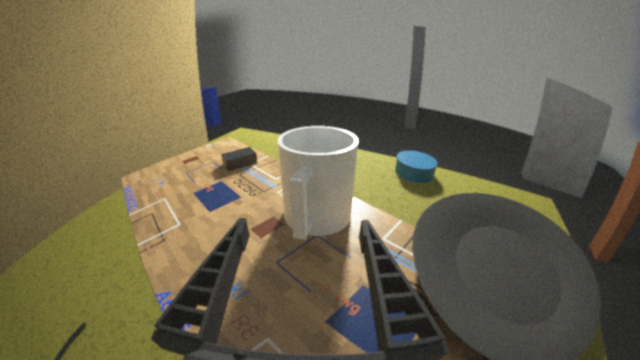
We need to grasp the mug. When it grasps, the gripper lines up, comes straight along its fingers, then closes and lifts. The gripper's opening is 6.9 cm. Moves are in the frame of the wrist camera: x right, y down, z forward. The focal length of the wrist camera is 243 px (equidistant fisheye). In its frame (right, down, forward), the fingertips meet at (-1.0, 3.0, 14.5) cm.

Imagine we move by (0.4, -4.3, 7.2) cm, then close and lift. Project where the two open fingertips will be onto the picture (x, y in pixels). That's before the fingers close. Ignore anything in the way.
(275, 165) and (351, 165)

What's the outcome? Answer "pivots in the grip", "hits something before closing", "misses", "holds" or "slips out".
holds

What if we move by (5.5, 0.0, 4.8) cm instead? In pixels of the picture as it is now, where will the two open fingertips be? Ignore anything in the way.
(332, 216) and (413, 215)

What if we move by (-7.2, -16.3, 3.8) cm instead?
(197, 39) and (266, 29)
